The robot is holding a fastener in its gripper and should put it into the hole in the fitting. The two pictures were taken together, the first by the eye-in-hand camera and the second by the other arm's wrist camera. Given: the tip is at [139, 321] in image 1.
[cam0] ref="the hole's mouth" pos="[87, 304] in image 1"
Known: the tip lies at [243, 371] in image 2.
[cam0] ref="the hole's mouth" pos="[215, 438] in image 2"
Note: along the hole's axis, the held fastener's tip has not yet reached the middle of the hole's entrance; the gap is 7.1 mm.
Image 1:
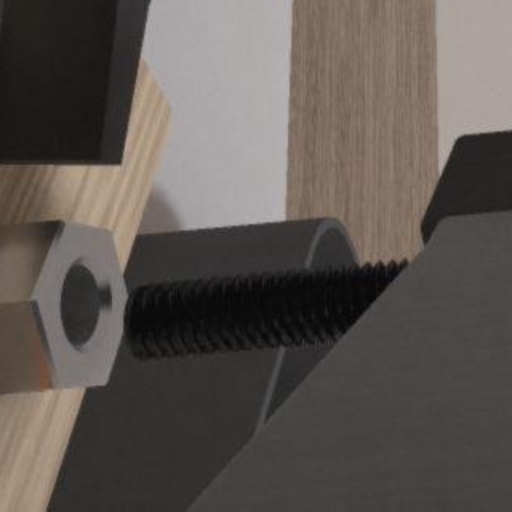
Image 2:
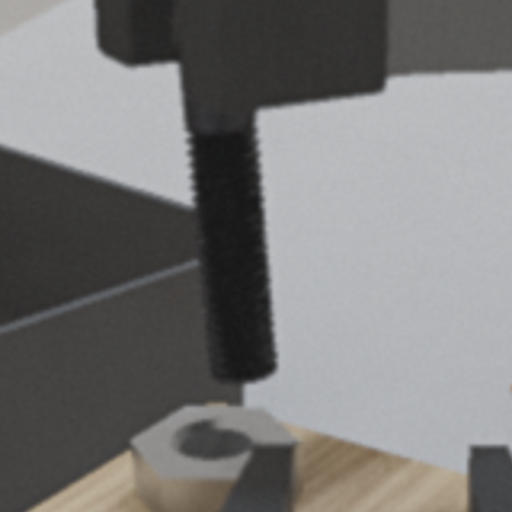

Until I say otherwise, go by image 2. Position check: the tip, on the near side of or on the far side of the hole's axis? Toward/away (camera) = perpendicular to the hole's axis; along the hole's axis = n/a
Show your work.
Image 2: tip at [243, 371], hole at [215, 438]
Image 1: tip at [139, 321], hole at [87, 304]
Let g be the gap along the axis, d the offset away from image 2's camera, and s the offset to the right in image 2
s ≈ 3.5 mm
In image 2 it looks 7.3 mm out along the axis: 0.89 g + 0.46 d - 0.01 s = 7.3
In image 1 it looks 2.3 mm across the axis (down is positive): 1.0 d + 0.06 s = 2.3
Solving: g = 7.2 mm, d = 2.1 mm
Final answer: Far side
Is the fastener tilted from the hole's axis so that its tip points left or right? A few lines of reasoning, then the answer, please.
Tip at [243, 371]
20 mm back along its center line: [228, 200]
If it were straight, that would be at [234, 199]
The difference has a component of 6.8 px left
At about 9.49 px/mm, that's 6.8 / 9.49 = 0.7 mm
Its back end leans asin(0.7 / 20) = 2° that way, so its tip points right
Final answer: Right
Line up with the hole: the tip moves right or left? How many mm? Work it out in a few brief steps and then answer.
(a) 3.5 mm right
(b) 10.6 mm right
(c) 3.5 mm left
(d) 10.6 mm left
Tip at [243, 371], hole at [215, 438]
Gap along the axis ≈ 7.1 mm
Pushed straight in, it lands at [246, 428]
Its miss has a component of 31.2 px right
Scale that way ≈ 8.93 px/mm
Offset = 31.2 / 8.93 = 3.5 mm
Final answer: c
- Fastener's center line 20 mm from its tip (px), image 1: [337, 303]
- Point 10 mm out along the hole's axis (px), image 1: [182, 295]
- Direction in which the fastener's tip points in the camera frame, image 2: [0.05, 0.91, 0.40]
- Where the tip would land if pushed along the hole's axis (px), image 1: [69, 328]
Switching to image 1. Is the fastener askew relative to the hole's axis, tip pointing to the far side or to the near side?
Near side
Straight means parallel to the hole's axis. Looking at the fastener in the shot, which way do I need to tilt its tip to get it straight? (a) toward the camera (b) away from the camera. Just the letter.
b
